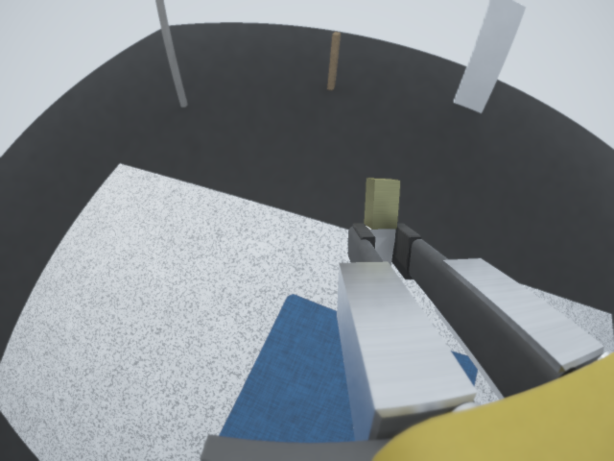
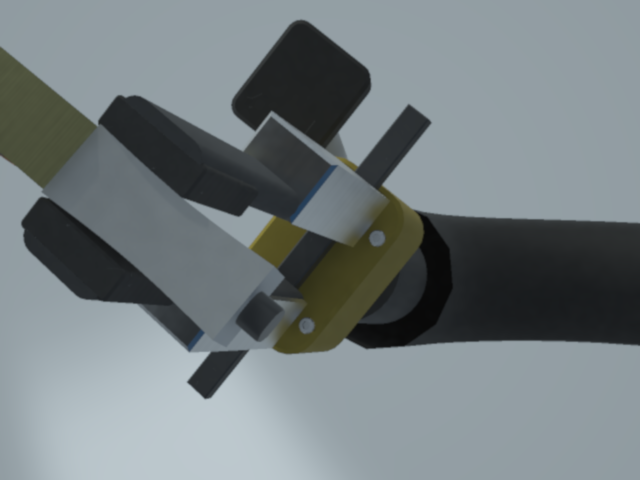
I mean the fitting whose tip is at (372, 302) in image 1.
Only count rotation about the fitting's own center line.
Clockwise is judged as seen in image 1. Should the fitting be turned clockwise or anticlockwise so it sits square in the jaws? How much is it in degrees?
10° clockwise
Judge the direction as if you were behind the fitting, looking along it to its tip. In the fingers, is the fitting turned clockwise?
No
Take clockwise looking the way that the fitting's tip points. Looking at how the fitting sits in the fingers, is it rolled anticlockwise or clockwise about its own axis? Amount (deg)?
10° anticlockwise
